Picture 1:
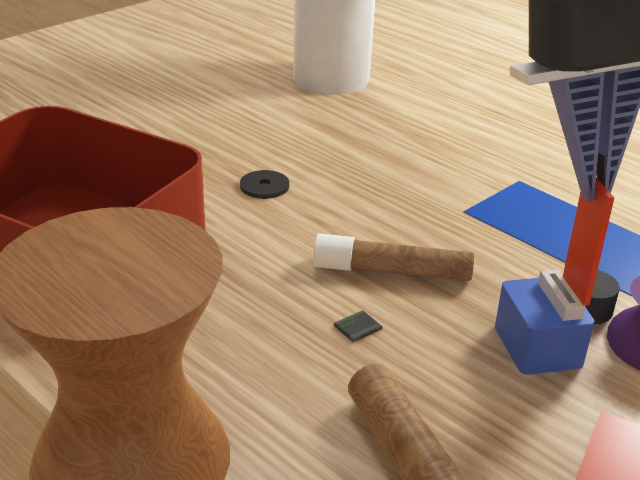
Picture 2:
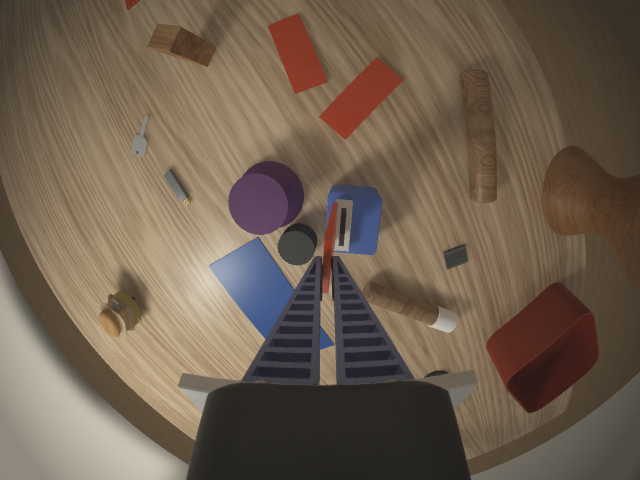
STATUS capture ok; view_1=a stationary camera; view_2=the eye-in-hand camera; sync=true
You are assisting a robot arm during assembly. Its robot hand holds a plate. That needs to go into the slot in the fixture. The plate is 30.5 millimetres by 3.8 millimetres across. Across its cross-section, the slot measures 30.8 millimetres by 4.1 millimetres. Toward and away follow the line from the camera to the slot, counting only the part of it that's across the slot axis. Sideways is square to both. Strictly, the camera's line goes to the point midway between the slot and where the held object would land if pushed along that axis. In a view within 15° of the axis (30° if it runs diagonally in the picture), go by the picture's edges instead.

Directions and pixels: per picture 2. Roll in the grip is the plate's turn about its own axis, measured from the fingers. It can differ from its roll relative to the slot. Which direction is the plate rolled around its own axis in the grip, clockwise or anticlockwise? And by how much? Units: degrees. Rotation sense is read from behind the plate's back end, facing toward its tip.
4° clockwise

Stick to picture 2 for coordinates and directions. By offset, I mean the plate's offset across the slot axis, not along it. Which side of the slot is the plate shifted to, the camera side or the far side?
The camera side, 3.9 mm.

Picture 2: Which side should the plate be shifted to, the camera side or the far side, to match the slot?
The far side, 3.9 mm.
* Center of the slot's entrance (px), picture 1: (562, 288)
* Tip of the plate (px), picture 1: (575, 290)
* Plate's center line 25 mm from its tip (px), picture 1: (583, 257)
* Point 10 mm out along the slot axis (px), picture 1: (565, 274)
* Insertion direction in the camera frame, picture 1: [-0.03, 0.84, 0.55]
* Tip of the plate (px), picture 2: (334, 221)
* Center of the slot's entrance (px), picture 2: (342, 227)
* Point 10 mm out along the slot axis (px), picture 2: (342, 231)
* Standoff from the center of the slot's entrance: 0.2 mm
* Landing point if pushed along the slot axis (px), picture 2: (334, 221)
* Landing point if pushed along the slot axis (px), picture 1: (575, 291)
